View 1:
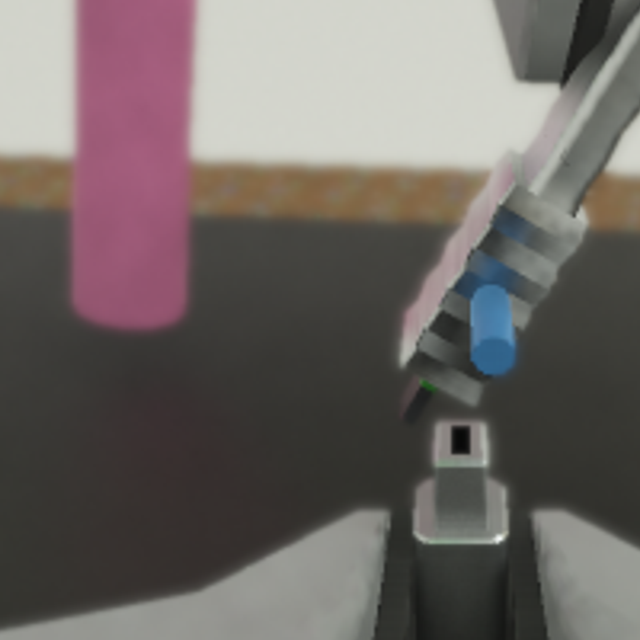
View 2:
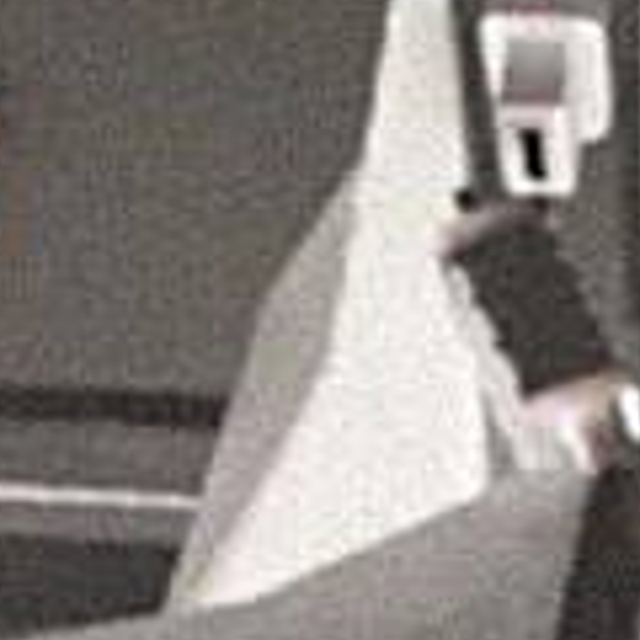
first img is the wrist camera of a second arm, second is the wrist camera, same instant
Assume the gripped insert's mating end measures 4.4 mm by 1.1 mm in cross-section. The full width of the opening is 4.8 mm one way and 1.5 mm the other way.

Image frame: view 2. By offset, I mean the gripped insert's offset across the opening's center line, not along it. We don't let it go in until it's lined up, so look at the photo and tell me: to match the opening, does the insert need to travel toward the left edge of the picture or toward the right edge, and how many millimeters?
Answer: Toward the right edge, 3.3 mm

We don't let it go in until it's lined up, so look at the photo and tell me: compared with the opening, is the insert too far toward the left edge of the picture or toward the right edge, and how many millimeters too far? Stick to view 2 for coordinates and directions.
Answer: Toward the left edge, 3.3 mm

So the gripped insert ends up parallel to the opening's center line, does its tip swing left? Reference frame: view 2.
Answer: No

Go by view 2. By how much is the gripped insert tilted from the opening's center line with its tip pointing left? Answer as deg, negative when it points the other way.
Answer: 29.5

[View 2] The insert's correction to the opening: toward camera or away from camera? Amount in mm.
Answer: Toward camera, 2.4 mm.

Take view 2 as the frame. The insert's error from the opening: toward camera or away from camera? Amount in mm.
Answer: Away from camera, 2.4 mm.
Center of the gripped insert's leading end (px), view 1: (407, 410)
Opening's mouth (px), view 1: (460, 439)
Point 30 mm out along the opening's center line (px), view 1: (460, 6)
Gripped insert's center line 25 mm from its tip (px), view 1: (599, 99)
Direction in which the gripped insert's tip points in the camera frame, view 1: [-0.50, 0.77, 0.40]
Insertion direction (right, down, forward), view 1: [0.00, 0.89, 0.45]
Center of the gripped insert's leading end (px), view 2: (463, 210)
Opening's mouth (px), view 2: (533, 155)
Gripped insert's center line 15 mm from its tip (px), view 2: (567, 406)
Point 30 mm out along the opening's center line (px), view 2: (453, 619)
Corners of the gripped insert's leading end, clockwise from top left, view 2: (449, 188), (467, 182), (476, 231), (459, 238)
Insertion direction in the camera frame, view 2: [0.07, -0.83, 0.55]
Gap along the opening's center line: 3.0 mm
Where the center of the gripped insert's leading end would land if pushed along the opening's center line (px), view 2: (471, 170)
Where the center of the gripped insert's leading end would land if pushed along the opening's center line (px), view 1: (408, 448)

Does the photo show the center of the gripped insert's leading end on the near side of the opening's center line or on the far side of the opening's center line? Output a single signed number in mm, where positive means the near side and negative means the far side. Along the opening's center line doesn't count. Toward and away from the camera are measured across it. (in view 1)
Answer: 1.5

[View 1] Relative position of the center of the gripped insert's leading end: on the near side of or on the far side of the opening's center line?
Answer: Near side
